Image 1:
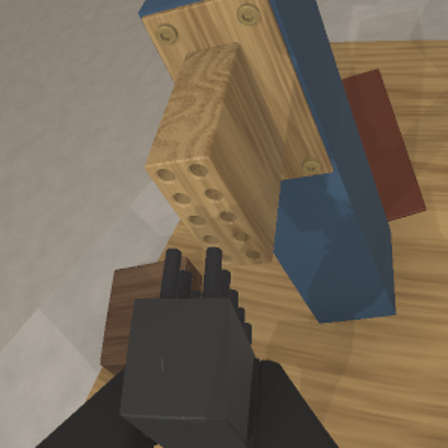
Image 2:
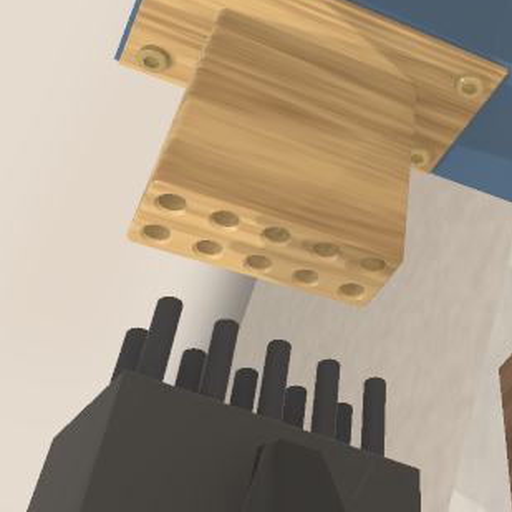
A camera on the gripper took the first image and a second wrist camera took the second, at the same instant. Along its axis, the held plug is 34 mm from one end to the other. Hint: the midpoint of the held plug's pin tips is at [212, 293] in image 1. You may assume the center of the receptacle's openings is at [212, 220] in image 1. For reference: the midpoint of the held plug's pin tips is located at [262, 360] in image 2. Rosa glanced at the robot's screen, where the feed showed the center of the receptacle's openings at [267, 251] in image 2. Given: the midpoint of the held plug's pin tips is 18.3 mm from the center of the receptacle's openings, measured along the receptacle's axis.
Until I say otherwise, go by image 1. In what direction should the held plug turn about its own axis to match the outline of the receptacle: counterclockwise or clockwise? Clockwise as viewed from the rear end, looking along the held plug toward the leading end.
counterclockwise

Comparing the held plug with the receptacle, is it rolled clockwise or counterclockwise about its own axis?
clockwise

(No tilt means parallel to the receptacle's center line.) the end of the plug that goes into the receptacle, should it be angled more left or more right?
right

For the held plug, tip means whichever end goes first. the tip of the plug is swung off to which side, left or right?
left

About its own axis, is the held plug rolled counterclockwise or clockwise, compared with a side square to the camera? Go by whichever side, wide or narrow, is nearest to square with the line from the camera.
counterclockwise
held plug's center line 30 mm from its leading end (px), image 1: [206, 428]
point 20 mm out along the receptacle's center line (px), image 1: [197, 295]
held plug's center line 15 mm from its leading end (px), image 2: [244, 473]
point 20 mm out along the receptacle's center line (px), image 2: [238, 375]
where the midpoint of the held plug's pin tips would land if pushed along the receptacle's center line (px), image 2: [286, 248]
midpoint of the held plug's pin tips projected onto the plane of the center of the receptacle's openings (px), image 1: [224, 225]
